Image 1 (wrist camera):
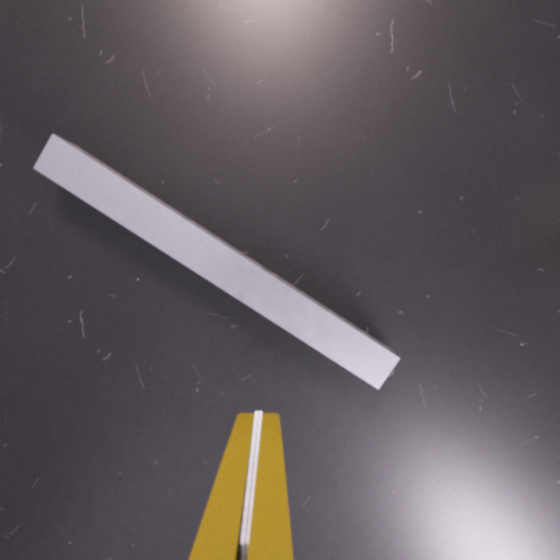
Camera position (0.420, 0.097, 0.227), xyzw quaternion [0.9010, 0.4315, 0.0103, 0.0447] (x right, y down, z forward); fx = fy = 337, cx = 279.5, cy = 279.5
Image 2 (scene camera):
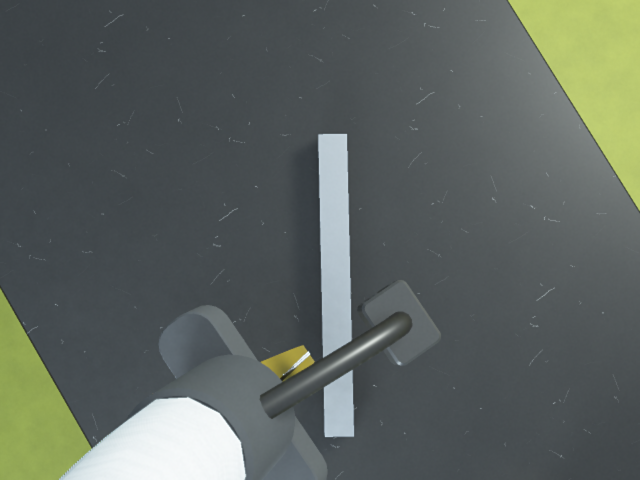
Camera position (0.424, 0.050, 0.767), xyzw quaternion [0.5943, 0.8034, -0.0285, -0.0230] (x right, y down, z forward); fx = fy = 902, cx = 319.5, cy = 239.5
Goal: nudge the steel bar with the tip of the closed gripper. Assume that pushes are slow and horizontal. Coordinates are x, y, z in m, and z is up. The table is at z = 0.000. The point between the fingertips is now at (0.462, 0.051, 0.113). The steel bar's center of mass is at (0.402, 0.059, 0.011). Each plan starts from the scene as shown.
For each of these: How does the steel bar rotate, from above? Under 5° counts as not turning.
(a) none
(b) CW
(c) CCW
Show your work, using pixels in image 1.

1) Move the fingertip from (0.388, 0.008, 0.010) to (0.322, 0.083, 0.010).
Center of mass: (222, 263)
Path: (149, 296) to (171, 140)
Looking along the push, its line passes 0.044 m left of the center of mass.
Pushing on the left turns it clockwise.
Answer: b

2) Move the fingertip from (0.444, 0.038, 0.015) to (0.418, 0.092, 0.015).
Center of mass: (222, 263)
Path: (239, 336) to (278, 251)
Looking along the push, its line passes 0.029 m right of the center of mass.
Pushing on the right turns it counterclockwise.
Answer: c

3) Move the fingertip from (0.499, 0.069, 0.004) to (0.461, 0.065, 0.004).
Center of mass: (222, 263)
Path: (328, 366) to (288, 326)
The line of the push goes through the center of mass.
That leaves almost no lever to turn it.
Answer: a

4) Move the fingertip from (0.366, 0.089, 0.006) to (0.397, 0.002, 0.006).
Center of mass: (222, 263)
Path: (224, 191) to (154, 311)
Looking along the push, its line passes 0.024 m right of the center of mass.
Pushing on the right turns it counterclockwise.
Answer: c

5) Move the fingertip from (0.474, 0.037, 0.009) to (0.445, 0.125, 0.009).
Center of mass: (222, 263)
Path: (267, 370) to (345, 252)
Looking along the push, its line passes 0.062 m right of the center of mass.
Pushing on the right turns it counterclockwise.
Answer: c
